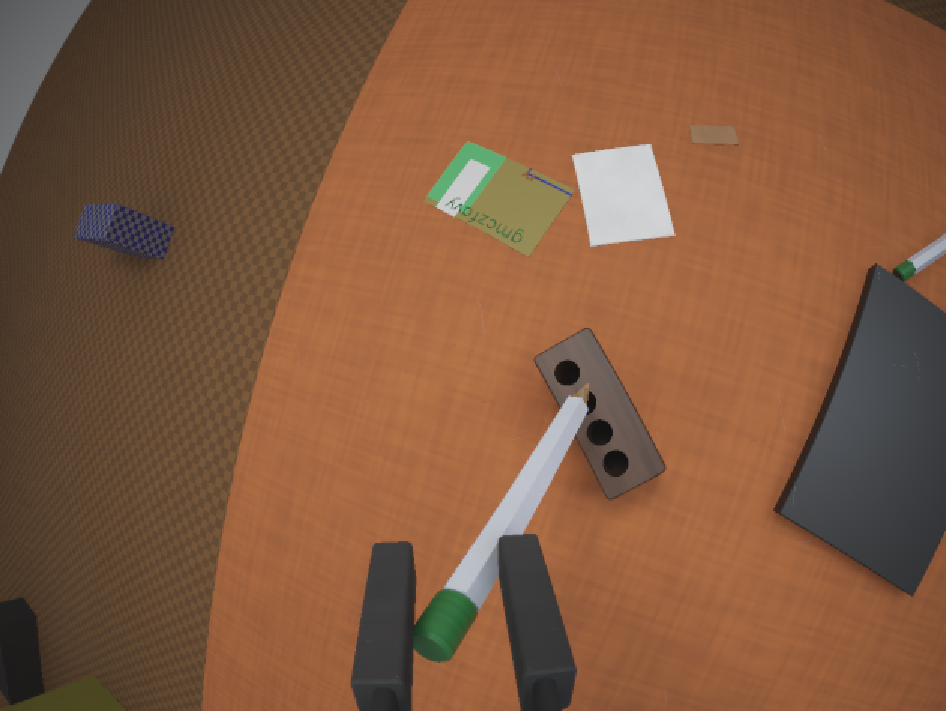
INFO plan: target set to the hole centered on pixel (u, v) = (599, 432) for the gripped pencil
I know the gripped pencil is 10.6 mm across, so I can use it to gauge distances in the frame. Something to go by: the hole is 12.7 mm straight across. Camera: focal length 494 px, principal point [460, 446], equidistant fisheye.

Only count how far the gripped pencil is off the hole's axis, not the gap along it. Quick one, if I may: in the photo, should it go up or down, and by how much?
Down, 20.1 mm
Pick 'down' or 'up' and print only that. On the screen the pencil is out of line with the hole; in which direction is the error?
up
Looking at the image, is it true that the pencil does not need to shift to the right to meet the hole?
No
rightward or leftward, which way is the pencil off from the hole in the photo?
leftward
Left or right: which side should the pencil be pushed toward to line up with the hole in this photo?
right
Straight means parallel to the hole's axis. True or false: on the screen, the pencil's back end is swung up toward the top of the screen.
False
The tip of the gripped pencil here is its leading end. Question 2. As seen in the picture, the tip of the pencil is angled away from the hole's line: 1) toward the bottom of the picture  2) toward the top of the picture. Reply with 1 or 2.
2
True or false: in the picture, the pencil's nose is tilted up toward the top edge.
True
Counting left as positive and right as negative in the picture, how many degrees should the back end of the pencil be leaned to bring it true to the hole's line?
-10°
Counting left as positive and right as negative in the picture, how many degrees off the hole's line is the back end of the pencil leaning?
10°
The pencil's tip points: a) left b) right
b
